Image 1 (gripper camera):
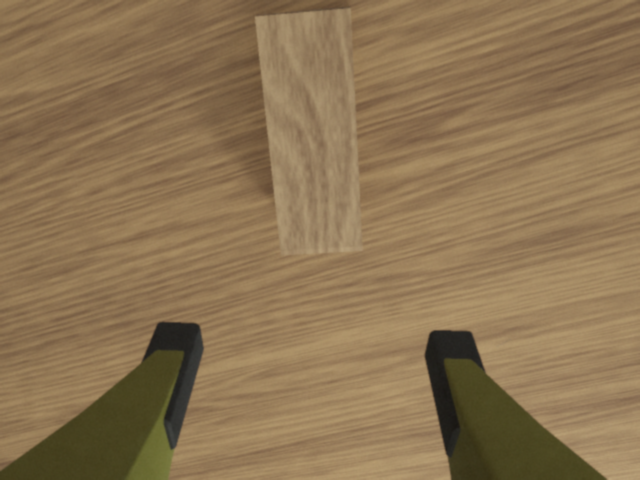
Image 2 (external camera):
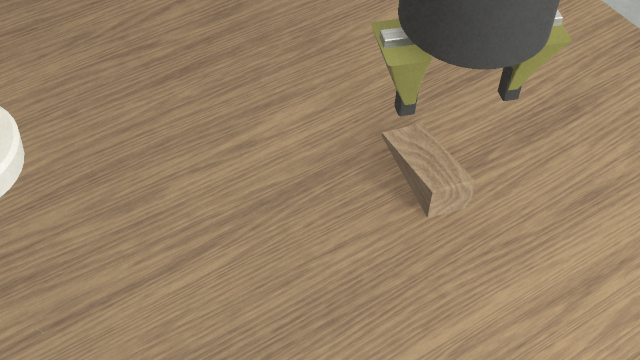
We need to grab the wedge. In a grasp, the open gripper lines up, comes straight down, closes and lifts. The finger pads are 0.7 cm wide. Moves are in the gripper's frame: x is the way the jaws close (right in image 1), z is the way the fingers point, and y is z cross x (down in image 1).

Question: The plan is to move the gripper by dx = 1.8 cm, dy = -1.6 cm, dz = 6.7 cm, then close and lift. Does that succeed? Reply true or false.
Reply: false
